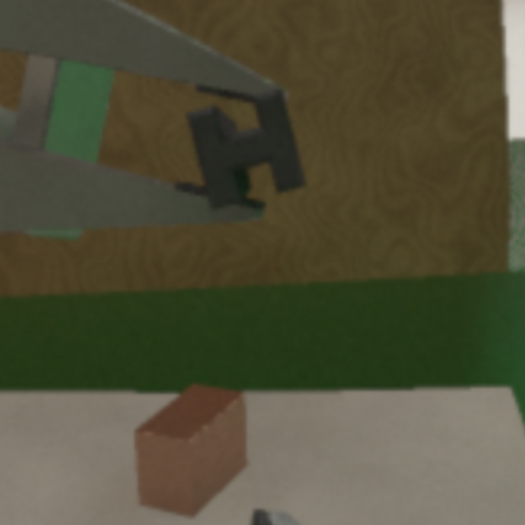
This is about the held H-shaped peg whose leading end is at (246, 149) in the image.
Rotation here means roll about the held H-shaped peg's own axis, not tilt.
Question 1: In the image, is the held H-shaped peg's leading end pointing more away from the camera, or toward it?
toward
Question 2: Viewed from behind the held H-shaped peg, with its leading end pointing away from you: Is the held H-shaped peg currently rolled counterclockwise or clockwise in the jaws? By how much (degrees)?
clockwise, 27 deg
